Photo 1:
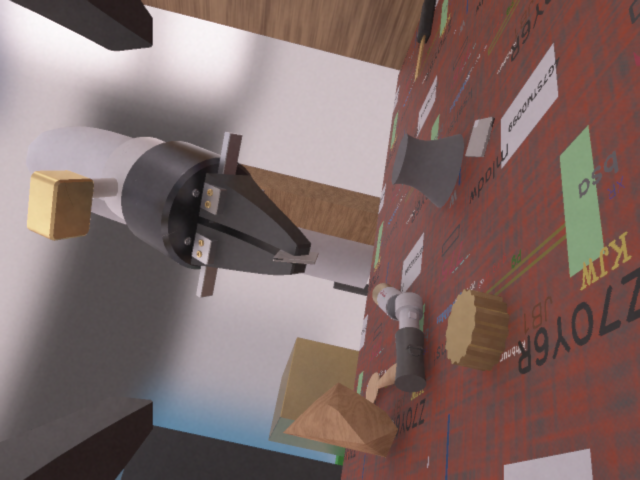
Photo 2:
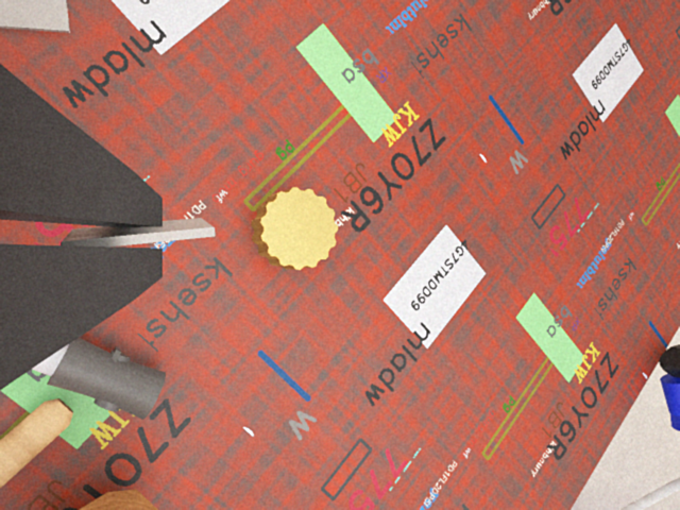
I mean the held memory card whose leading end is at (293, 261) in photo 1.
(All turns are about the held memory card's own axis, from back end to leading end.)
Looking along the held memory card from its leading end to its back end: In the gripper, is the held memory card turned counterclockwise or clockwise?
counterclockwise
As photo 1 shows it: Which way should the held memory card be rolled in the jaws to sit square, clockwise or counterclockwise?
clockwise
